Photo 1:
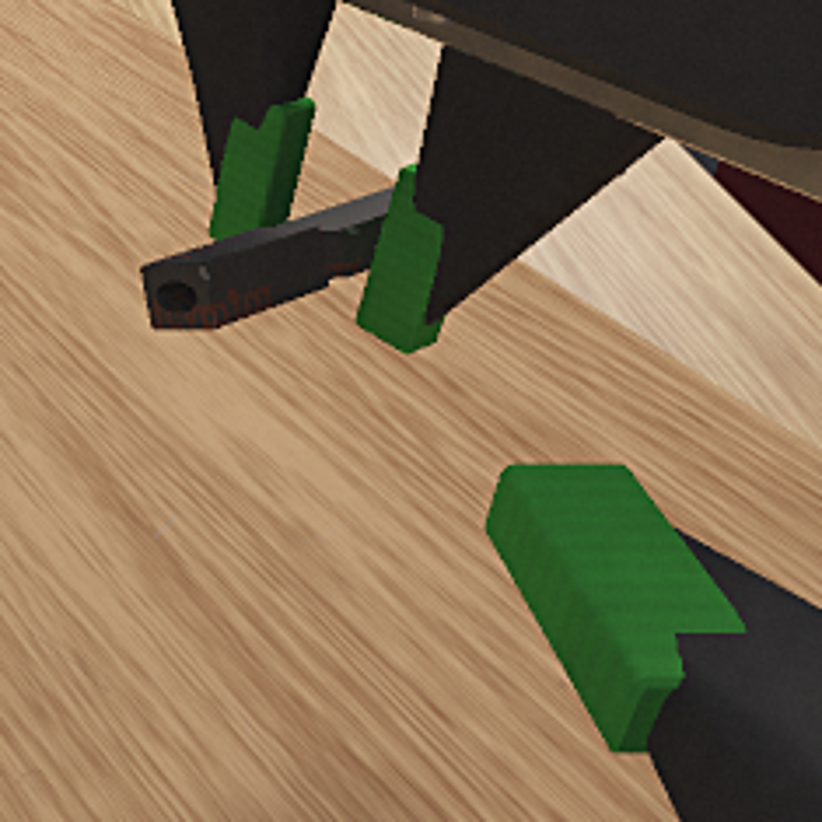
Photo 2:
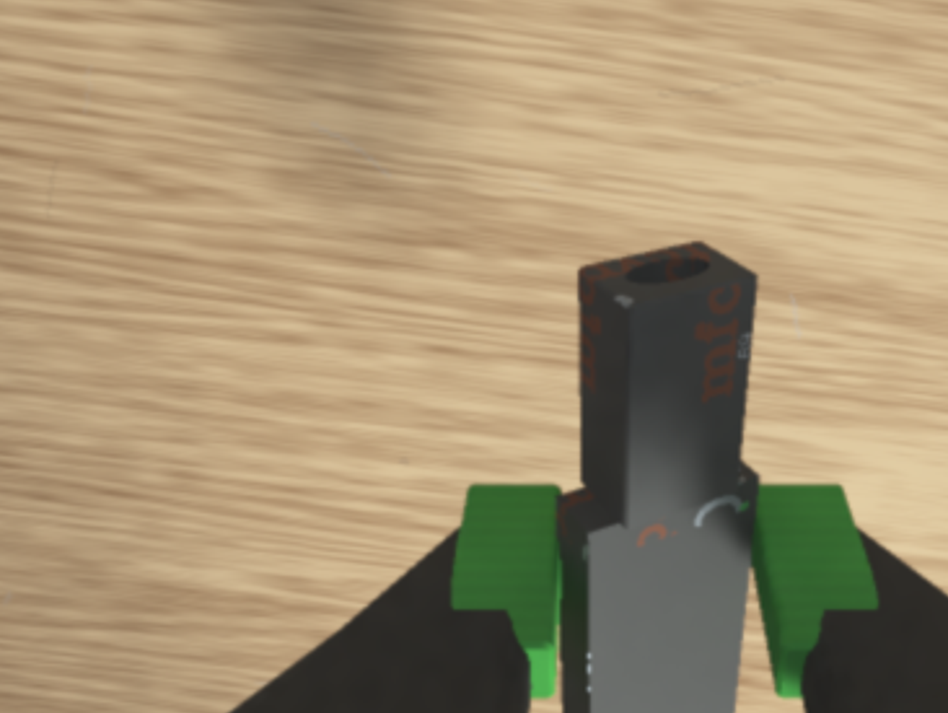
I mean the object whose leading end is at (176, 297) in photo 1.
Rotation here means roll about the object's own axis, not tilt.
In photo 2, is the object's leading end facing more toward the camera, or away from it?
toward
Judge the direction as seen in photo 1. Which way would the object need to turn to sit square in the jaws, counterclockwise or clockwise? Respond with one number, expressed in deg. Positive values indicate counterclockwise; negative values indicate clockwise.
-29
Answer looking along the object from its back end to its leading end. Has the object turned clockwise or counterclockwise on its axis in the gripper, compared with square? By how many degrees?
29 degrees clockwise
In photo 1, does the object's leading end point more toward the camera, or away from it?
toward
